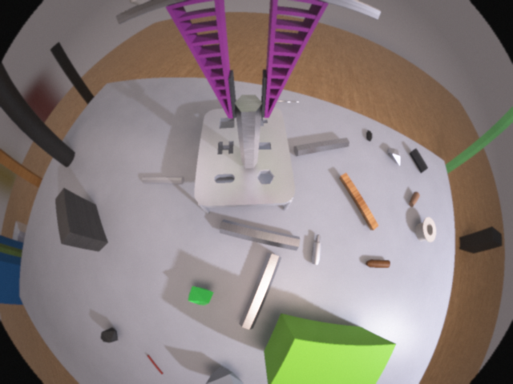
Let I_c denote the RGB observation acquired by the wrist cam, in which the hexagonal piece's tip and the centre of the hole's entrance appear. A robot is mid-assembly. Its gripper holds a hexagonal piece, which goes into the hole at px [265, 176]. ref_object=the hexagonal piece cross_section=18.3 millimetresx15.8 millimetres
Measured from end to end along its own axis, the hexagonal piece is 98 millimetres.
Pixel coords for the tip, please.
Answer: [249, 161]

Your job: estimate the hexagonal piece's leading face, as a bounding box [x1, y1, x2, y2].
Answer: [242, 155, 257, 168]

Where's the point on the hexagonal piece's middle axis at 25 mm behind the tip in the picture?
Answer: [249, 151]

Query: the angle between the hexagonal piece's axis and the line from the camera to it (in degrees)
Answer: 24

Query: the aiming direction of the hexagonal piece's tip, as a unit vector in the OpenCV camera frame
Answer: [-0.03, 0.24, 0.97]

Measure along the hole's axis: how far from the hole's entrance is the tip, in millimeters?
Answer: Unclear at this size: roughly 0 to 14 mm. A closer look would help.

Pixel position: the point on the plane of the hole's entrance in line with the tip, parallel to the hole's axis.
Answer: [249, 164]

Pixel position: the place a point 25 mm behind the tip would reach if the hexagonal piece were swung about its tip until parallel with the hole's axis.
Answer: [249, 149]

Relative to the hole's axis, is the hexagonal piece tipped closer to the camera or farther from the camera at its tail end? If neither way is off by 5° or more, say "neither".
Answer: Closer

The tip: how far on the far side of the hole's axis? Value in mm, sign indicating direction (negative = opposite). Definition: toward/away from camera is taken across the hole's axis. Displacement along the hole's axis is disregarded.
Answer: 15.7

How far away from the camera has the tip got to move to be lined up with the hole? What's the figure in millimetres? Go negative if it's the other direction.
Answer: -15.7

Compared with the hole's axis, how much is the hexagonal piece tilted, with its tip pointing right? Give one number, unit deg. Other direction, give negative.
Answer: -1

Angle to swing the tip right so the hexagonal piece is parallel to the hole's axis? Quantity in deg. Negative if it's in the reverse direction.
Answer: 1

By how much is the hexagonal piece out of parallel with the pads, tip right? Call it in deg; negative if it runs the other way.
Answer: -1
